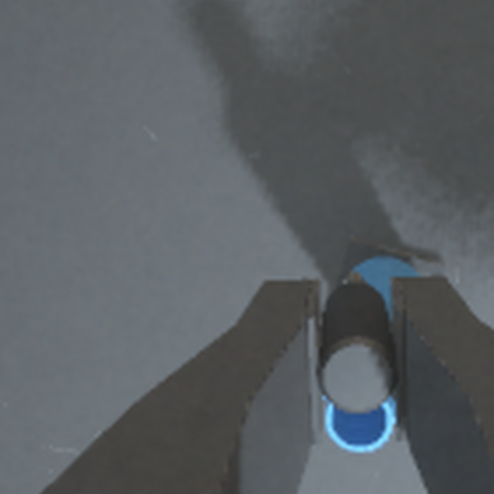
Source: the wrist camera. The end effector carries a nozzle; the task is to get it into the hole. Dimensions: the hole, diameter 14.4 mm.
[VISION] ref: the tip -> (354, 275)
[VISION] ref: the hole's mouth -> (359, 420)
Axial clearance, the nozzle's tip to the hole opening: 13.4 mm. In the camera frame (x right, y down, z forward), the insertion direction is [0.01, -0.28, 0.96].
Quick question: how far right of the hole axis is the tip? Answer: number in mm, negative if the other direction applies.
-9.7

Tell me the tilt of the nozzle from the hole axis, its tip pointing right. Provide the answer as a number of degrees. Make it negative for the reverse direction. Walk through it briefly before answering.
Tip at (354, 275)
50 mm back along its center line: (356, 339)
If it were straight, that would be at (331, 336)
The difference has a component of 24.8 px right
At about 5.82 px/mm, that's 24.8 / 5.82 = 4.3 mm
Its back end leans asin(4.3 / 50) = 5° that way, so its tip points left
=> -5

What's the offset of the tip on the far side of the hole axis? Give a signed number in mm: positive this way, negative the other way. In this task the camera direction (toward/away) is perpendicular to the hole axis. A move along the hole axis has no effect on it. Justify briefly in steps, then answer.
Tip at (354, 275), hole at (359, 420)
Gap along the axis ≈ 13.4 mm
Pushed straight in, it lands at (359, 263)
Its miss has a component of 151.7 px toward the camera
Scale that way ≈ 3.95 px/mm
Offset = 151.7 / 3.95 = 38.4 mm
=> -38.4
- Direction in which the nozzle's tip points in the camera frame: [-0.07, -0.29, 0.95]
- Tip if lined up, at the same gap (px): (354, 440)
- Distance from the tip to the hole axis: 39.6 mm
